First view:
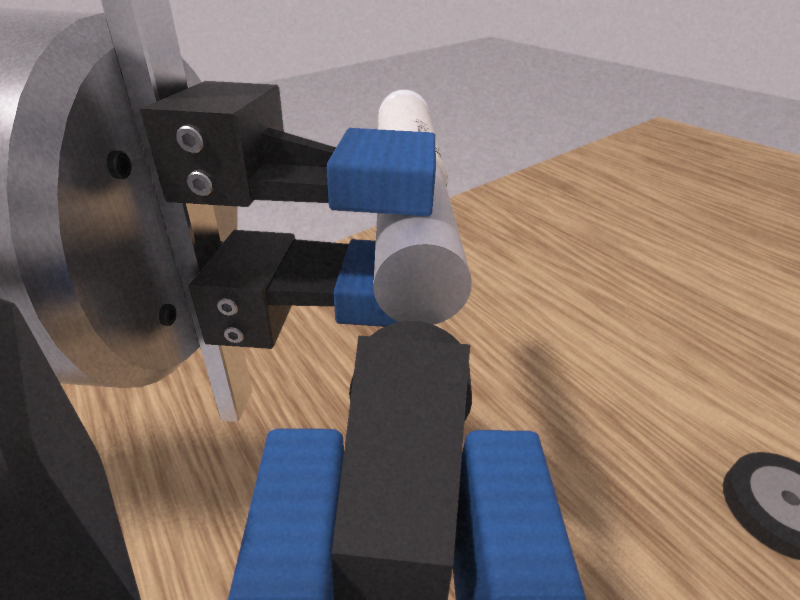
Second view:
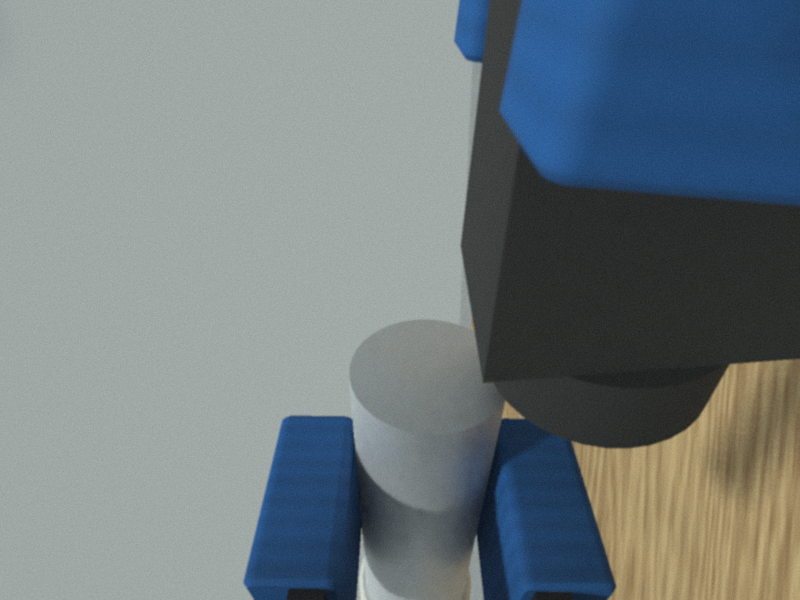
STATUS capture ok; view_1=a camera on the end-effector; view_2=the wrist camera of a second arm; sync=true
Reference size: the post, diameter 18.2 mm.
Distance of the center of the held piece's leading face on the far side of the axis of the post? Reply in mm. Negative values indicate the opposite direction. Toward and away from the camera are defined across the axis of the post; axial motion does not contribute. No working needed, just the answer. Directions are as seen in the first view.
17.1
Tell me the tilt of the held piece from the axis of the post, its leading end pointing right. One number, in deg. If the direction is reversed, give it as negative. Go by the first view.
5
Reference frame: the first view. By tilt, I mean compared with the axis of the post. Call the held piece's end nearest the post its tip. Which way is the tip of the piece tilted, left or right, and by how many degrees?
Right, 5 degrees
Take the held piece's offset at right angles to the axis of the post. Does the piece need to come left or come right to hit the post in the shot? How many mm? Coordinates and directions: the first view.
Right, 3.1 mm
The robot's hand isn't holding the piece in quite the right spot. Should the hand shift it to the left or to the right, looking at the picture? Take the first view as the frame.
It should shift it to the right.
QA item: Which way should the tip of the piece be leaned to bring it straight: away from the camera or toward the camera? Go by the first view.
The tip should be leaned 8° toward the camera.
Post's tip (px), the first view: [422, 287]
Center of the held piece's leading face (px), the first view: [413, 368]
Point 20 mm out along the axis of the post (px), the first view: [430, 361]
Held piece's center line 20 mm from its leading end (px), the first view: [405, 441]
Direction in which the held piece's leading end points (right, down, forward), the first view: [0.08, -0.46, 0.88]
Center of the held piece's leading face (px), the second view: [589, 355]
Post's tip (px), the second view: [428, 368]
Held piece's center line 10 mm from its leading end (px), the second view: [606, 286]
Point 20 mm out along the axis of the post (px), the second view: [438, 207]
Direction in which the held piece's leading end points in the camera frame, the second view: [0.13, 0.73, 0.67]
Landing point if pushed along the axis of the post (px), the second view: [582, 376]
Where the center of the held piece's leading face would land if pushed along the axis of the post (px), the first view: [412, 357]
